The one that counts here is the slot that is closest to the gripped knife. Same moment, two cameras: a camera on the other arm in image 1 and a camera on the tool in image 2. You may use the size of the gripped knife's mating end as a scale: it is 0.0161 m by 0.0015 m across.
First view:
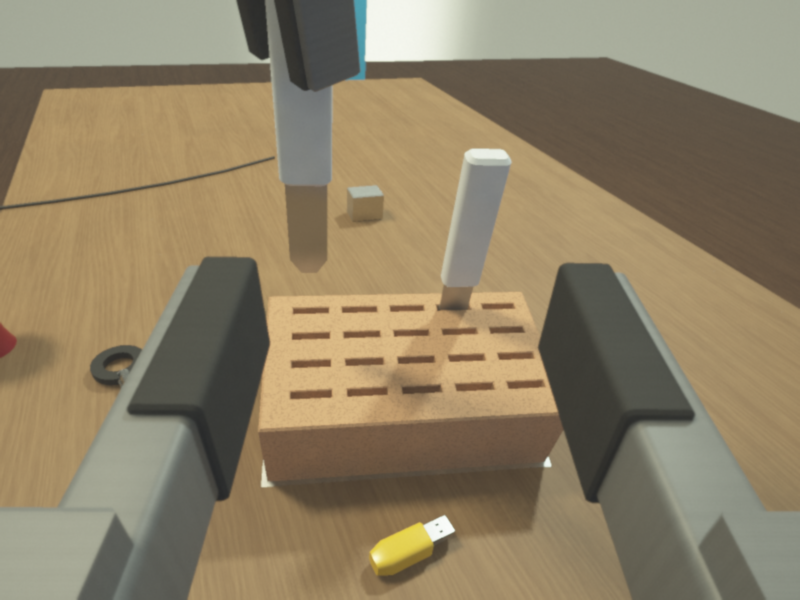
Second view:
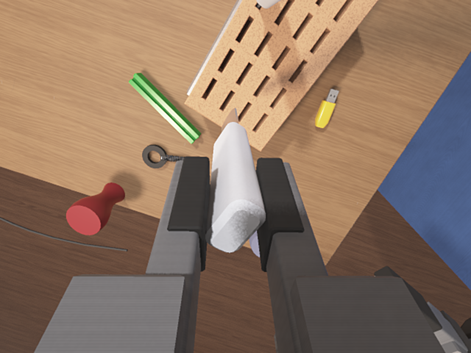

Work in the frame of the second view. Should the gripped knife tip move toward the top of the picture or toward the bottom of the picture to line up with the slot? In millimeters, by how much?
0 mm
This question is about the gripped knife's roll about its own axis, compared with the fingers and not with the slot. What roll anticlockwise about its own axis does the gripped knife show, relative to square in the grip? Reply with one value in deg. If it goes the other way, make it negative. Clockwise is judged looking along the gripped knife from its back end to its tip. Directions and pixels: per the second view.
-32
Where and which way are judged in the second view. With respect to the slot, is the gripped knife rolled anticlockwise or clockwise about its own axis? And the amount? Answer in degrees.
0 deg
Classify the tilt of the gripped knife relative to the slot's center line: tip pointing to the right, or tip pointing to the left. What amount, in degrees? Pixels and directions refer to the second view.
0 deg
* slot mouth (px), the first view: (311, 335)
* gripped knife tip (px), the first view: (309, 272)
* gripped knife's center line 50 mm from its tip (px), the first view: (305, 172)
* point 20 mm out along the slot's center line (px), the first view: (309, 307)
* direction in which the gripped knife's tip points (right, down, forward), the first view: [-0.09, 0.71, 0.70]
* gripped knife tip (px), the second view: (228, 114)
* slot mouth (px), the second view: (227, 101)
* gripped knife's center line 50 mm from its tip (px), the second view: (230, 140)
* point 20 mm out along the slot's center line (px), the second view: (227, 106)
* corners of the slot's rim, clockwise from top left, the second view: (231, 90), (235, 92), (223, 111), (219, 109)
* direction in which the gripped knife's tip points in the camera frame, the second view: [-0.02, -0.49, 0.87]
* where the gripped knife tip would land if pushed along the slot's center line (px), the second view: (228, 101)
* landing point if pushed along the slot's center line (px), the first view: (311, 336)
